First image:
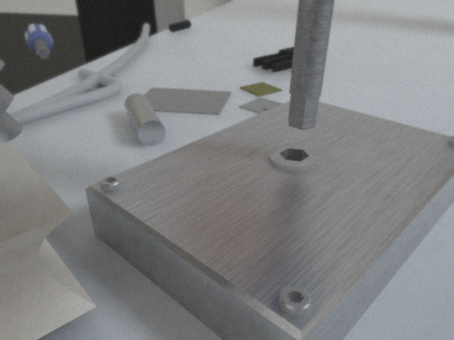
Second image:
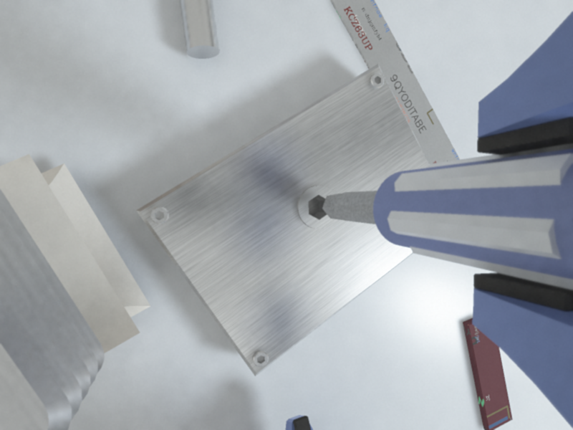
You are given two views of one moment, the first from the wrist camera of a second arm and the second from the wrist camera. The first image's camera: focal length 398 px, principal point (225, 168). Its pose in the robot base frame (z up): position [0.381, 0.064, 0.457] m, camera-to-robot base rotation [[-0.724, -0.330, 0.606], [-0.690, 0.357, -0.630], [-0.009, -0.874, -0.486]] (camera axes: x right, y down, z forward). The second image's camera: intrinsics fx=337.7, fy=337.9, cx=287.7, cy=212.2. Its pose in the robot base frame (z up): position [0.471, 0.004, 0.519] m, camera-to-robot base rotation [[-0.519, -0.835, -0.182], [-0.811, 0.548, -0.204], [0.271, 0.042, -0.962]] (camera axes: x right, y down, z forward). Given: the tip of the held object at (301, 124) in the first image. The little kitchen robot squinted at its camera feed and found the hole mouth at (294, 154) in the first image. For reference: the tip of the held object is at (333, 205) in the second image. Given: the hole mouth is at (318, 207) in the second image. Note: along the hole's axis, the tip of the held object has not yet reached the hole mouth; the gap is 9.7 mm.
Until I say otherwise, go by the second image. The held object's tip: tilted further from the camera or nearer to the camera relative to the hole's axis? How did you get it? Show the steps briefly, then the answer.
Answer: If it were straight, the held object would be seen about 23° from end-on
It's seen about 25° from end-on
Its back end leans 25 - 23 = 2° further from the camera, so its tip points nearer to the camera
=> nearer

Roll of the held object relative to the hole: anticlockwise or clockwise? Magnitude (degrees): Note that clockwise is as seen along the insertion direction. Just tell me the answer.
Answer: clockwise, 22°

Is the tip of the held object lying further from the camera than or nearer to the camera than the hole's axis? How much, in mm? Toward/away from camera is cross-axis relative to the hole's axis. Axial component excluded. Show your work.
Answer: The second image: tip at (333, 205), hole at (318, 207)
The first image: tip at (301, 124), hole at (294, 154)
Let g be the gap along the axis, d the offset away from the second image's camera, and s the offset downward in the second image
s ≈ -0.8 mm
In the second image it looks 5.2 mm out along the axis: 0.36 g + 0.93 d + 0.01 s = 5.2
In the first image it looks 9.3 mm out along the axis: 0.89 g + 0.16 d - 0.42 s = 9.3
Solving: g = 9.7 mm, d = 1.8 mm
=> further, 1.8 mm
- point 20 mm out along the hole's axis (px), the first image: (299, 94)
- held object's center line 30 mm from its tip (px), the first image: (313, 22)
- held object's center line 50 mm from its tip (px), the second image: (436, 209)
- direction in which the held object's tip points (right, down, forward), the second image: [-0.30, -0.04, 0.95]
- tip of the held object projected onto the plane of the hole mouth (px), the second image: (323, 205)
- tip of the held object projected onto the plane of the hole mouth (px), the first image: (298, 152)
